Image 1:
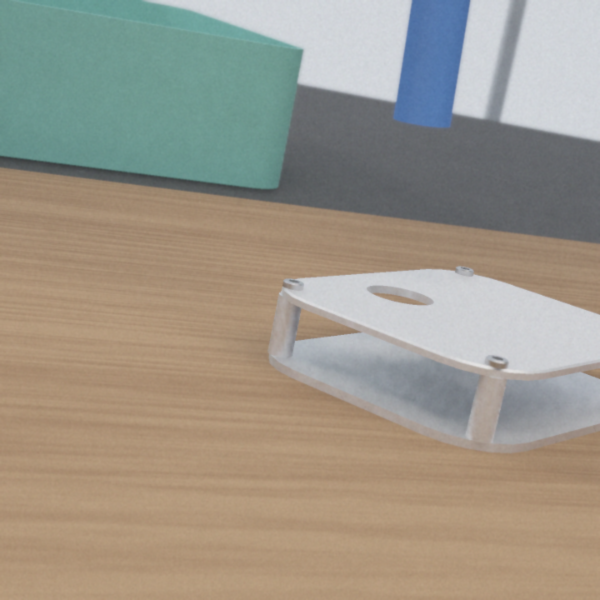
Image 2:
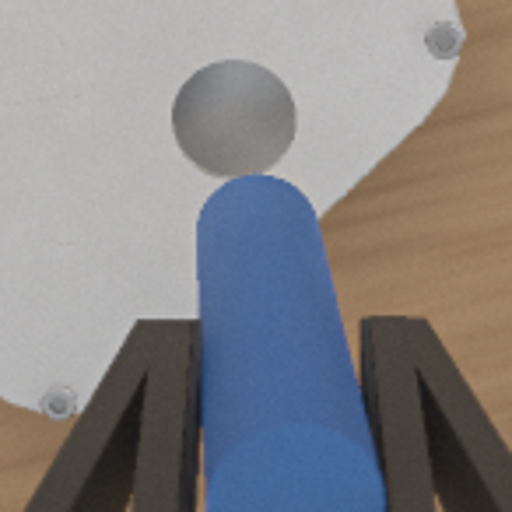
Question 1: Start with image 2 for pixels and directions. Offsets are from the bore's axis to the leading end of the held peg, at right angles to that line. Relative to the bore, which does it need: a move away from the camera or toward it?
toward
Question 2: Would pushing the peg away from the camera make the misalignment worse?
Yes
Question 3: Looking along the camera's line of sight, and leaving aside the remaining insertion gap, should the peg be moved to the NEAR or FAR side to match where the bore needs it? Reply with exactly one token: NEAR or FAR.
NEAR
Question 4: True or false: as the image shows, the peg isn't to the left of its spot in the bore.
True
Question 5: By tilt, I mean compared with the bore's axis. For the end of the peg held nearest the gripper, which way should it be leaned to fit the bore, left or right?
left
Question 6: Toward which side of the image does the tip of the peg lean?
Left
